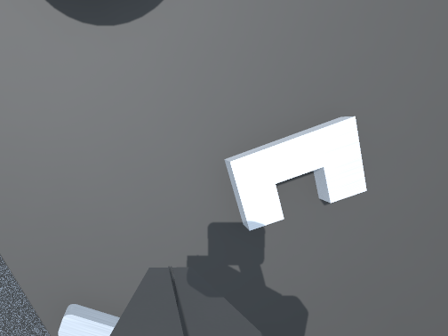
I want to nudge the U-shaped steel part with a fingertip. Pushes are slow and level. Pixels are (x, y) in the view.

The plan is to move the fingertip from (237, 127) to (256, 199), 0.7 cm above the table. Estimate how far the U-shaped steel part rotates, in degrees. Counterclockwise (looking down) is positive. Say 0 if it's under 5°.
40
